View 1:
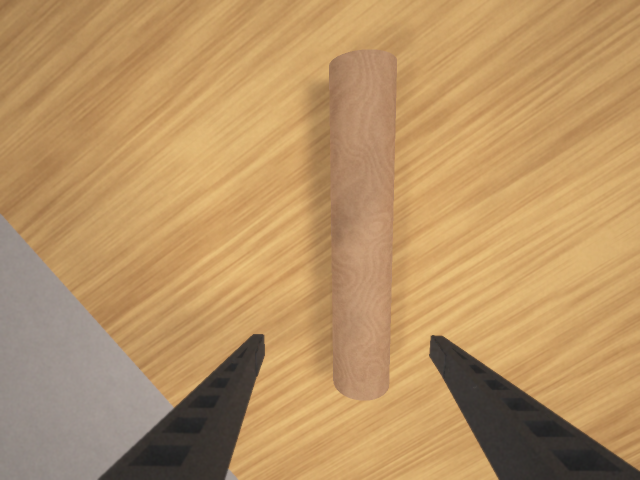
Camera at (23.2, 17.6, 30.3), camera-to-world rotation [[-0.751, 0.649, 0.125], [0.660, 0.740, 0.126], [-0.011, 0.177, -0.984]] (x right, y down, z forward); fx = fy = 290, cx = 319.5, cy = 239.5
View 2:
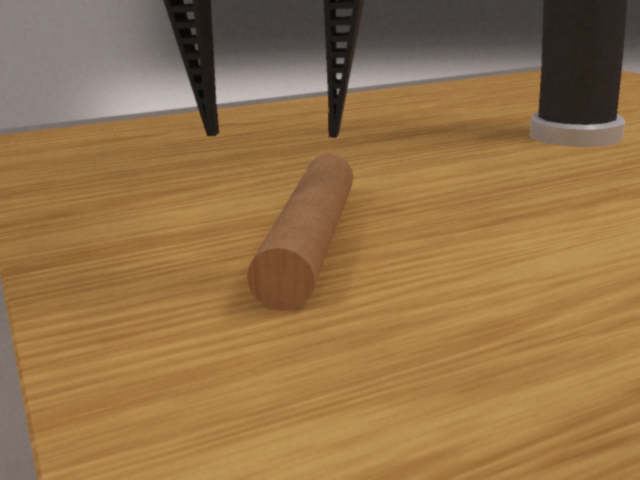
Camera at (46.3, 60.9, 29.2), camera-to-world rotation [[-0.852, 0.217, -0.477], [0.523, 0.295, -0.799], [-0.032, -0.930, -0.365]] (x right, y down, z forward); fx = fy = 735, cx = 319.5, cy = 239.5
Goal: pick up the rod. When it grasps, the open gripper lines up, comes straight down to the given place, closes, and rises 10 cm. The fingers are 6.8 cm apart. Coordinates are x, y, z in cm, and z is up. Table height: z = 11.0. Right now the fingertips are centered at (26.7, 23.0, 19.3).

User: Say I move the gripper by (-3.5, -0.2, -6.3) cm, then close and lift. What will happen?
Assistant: It's held firmly, and lifts cleanly.
